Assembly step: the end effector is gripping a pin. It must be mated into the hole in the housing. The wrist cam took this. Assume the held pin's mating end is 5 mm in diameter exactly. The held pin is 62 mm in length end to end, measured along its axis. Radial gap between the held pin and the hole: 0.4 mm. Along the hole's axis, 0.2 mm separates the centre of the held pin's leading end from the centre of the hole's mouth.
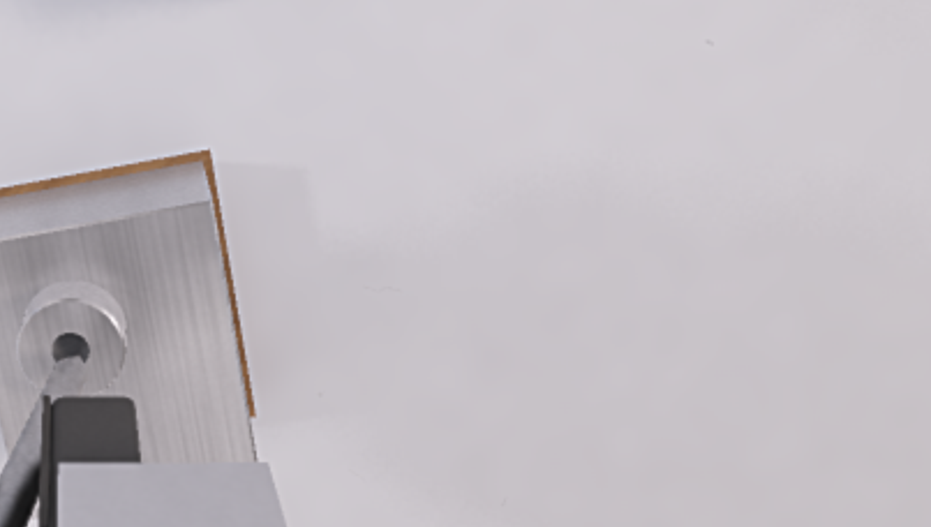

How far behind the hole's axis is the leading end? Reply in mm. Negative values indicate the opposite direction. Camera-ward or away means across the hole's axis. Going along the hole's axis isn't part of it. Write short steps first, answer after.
Leading end at [78, 356], hole at [70, 350]
Gap along the axis ≈ 0.2 mm
Pushed straight in, it lands at [78, 355]
Its miss has a component of 3.8 px away from the viewer
Scale that way ≈ 6.32 px/mm
Offset = 3.8 / 6.32 = 0.6 mm
Answer: 0.6

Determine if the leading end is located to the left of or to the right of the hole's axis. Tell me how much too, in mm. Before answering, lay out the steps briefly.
Leading end at [78, 356], hole at [70, 350]
Gap along the axis ≈ 0.2 mm
Pushed straight in, it lands at [78, 355]
Its miss has a component of 8.3 px to the right
Scale that way ≈ 6.8 px/mm
Offset = 8.3 / 6.8 = 1.2 mm
Answer: right, 1.2 mm

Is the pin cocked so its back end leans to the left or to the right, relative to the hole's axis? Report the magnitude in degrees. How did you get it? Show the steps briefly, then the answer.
Leading end at [78, 356]
30 mm back along its center line: [37, 445]
If it were straight, that would be at [63, 451]
The difference has a component of 26.4 px to the left
At about 8.33 px/mm, that's 26.4 / 8.33 = 3.2 mm
Its back end leans asin(3.2 / 30) = 6° that way, so its leading end points to the right
Answer: left, 6°

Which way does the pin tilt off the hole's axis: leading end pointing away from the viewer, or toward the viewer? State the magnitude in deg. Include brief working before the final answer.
If it were straight, the pin would be seen about 23° from end-on
It's seen about 23° from end-on
Its back end leans 23 - 23 = 0°
Answer: 0°

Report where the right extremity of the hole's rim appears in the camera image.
[89, 353]

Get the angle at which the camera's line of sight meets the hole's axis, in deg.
22°

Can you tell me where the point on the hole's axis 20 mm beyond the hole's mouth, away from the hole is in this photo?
[60, 409]

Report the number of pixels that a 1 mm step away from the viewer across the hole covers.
6.3
